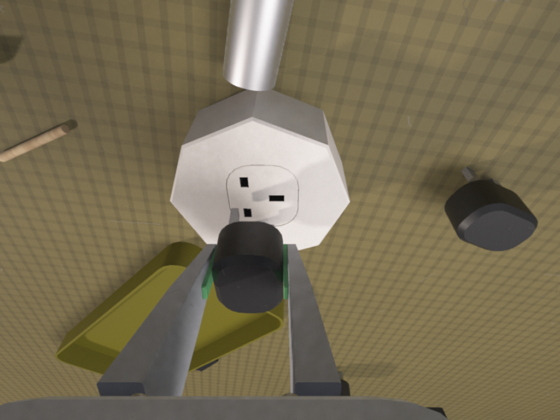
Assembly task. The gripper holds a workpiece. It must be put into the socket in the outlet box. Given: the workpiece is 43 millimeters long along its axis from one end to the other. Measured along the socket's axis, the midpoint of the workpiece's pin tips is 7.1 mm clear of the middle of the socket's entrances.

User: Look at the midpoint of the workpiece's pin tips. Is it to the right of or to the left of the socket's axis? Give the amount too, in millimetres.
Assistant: left, 3.2 mm

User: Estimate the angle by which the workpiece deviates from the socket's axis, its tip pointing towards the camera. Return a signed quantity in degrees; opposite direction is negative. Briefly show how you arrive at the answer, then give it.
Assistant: If it were straight, the workpiece would be seen about 45° from end-on
It's seen about 44° from end-on
Its back end leans 45 - 44 = 1° nearer to the camera, so its tip points further from the camera
So: -1

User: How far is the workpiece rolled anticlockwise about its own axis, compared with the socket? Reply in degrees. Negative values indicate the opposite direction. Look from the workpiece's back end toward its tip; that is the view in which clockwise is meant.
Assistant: -1

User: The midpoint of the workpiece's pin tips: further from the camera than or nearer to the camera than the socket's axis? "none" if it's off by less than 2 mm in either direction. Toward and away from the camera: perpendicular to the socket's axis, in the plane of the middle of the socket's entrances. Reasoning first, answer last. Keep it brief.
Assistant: Tip at (254, 226), socket at (263, 198)
Gap along the axis ≈ 7.1 mm
Pushed straight in, it lands at (255, 217)
Its miss has a component of 20.2 px further from the camera
Scale that way ≈ 1.3 px/mm
Offset = 20.2 / 1.3 = 15.5 mm
So: further

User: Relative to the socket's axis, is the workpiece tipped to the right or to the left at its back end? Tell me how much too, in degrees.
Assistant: right, 2°

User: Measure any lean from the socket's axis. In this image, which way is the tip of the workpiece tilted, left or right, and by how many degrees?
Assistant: Left, 2 degrees
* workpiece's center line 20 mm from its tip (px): (251, 253)
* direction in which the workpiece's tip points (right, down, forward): [0.00, -0.66, 0.75]
